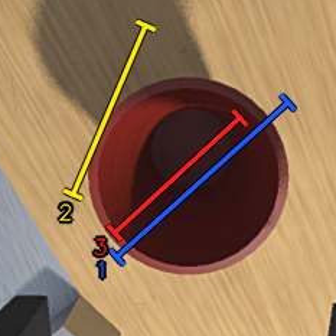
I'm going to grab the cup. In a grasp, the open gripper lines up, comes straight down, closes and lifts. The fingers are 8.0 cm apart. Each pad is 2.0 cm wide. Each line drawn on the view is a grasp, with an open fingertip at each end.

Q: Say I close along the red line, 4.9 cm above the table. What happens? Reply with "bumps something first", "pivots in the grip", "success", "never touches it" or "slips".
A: bumps something first
